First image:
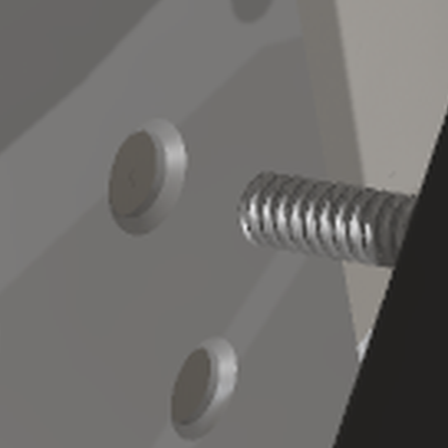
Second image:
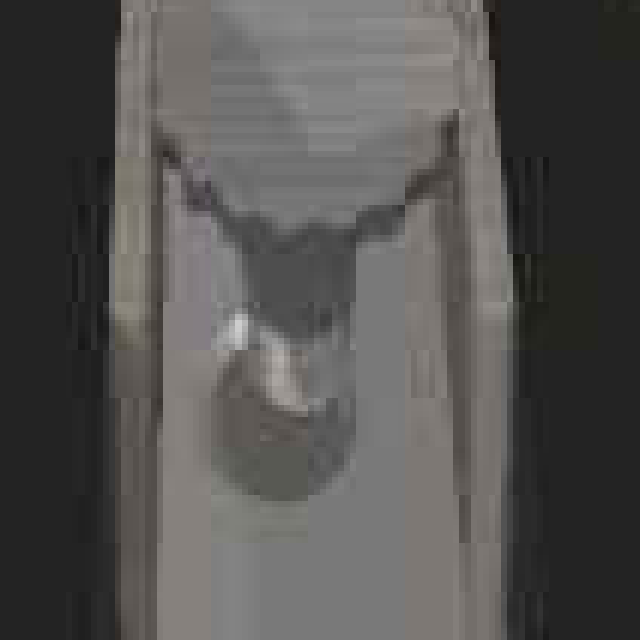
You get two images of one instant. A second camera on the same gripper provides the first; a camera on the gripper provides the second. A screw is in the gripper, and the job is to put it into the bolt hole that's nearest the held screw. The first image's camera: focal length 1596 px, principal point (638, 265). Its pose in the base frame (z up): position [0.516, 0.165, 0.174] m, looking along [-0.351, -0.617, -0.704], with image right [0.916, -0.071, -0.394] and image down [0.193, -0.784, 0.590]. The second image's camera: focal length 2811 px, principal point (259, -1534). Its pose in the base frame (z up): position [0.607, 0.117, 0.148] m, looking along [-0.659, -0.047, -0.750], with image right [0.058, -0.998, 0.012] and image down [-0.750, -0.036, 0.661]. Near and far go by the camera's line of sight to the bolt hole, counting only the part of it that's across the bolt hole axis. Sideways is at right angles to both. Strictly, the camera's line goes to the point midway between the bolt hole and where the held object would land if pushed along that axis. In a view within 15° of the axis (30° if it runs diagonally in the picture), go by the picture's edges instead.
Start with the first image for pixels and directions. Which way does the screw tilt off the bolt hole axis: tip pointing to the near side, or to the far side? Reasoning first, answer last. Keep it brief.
If it were straight, the screw would be seen about 58° from end-on
It's seen about 54° from end-on
Its tail end leans 58 - 54 = 4° to the near side, so its tip points to the far side
=> Far side
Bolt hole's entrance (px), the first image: (148, 177)
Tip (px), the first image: (260, 208)
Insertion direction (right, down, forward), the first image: [-0.92, -0.24, 0.31]
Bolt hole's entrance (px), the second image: (276, 403)
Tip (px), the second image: (297, 351)
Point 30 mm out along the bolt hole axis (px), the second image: (362, 189)
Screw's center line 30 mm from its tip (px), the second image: (303, 116)
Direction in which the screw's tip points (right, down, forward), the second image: [0.00, 0.75, 0.66]
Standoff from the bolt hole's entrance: 9.1 mm
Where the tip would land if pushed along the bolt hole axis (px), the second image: (274, 409)
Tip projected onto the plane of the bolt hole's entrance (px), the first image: (145, 177)
